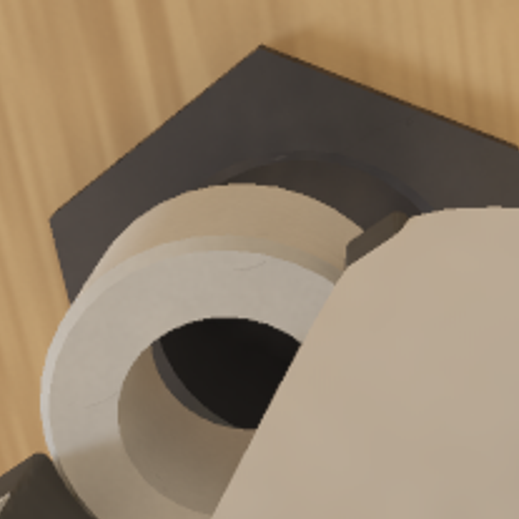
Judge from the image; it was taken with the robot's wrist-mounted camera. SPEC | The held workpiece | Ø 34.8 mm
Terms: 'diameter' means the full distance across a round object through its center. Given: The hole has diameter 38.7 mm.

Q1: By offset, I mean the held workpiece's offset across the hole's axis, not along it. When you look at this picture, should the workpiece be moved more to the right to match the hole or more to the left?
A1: right

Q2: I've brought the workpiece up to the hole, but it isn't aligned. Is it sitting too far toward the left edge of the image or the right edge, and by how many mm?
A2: The left edge, 6 mm

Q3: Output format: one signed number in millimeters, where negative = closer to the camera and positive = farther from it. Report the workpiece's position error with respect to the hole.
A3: -5

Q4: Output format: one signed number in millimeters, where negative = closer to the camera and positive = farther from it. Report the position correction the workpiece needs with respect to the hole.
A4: 5

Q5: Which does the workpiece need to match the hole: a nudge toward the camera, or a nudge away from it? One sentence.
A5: It needs a nudge away from the camera.
